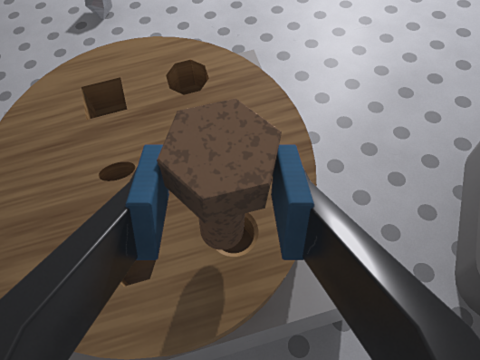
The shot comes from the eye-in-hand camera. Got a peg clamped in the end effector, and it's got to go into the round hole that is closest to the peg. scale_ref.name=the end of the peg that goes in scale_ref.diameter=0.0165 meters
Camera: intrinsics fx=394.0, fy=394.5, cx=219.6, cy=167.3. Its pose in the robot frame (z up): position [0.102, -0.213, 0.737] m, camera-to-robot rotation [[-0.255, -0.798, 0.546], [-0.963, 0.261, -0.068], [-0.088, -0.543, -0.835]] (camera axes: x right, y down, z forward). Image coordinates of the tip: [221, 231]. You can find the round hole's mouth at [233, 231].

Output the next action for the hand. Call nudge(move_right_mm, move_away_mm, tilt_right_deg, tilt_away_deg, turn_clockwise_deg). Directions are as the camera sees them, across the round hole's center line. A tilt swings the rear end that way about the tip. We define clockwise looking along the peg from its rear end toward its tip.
nudge(4.6, 1.3, -3, -7, 0)
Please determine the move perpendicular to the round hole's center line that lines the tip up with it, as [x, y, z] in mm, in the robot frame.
[0.5, -4.7, 0.1]
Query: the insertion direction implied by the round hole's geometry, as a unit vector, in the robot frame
[0.15, 0.00, -0.99]
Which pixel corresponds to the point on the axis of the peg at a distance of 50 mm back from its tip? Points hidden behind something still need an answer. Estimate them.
[220, 160]
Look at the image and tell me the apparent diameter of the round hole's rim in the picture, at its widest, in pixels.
42 px
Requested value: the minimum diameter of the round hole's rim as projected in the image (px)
40 px
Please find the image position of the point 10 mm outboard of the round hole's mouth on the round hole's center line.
[233, 224]
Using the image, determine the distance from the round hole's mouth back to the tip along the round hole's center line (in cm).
0.70 cm
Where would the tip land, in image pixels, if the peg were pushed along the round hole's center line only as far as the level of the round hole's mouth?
[222, 236]
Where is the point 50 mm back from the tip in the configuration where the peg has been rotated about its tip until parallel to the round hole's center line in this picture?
[213, 181]
